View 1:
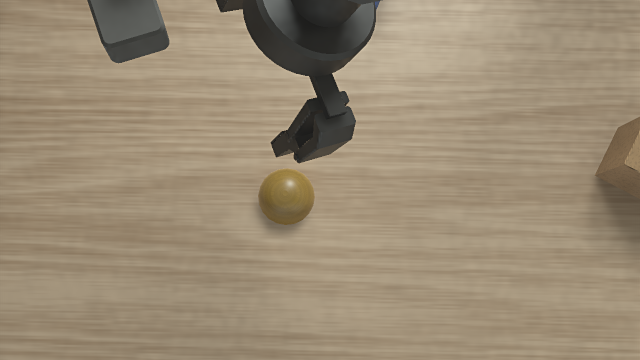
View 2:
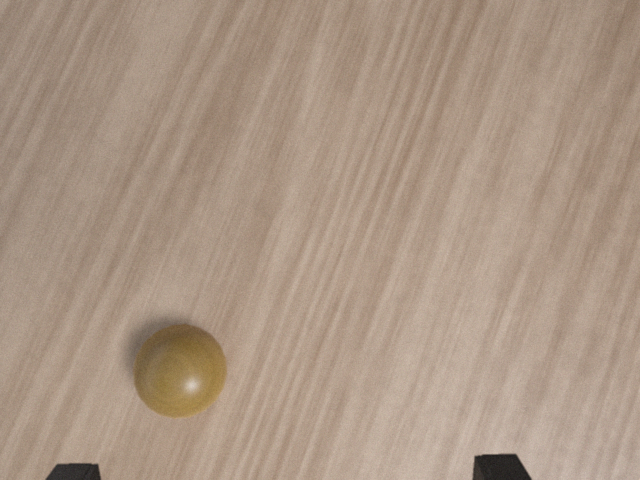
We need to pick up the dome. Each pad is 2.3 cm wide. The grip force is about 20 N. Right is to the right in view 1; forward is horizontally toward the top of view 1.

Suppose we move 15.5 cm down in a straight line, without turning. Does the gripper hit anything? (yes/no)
yes
